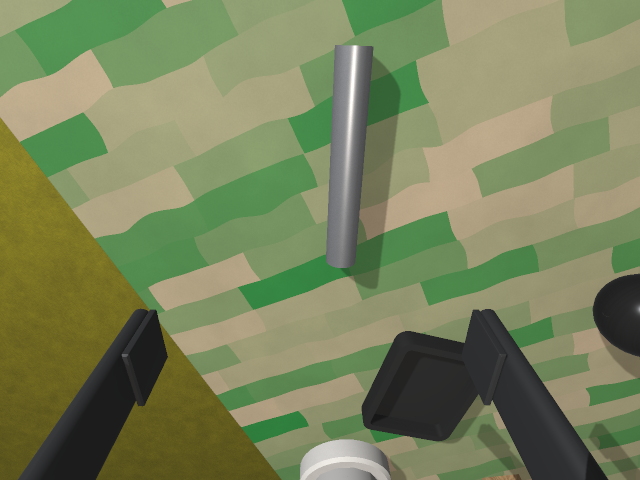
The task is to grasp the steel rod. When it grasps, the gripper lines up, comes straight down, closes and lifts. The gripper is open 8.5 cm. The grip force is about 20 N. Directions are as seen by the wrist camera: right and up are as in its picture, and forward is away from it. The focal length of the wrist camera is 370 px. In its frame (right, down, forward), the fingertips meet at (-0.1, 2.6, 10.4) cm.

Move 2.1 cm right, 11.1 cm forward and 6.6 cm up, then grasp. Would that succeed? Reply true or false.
false

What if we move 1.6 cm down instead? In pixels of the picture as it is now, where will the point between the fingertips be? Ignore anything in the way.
(315, 389)

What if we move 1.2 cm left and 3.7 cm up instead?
(271, 200)
